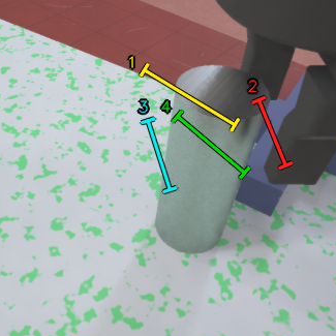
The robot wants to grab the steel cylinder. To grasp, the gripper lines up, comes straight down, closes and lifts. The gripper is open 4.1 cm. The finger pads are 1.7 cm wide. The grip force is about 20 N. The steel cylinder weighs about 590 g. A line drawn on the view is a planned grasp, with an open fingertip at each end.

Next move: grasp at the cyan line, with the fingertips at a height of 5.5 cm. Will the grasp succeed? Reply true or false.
false
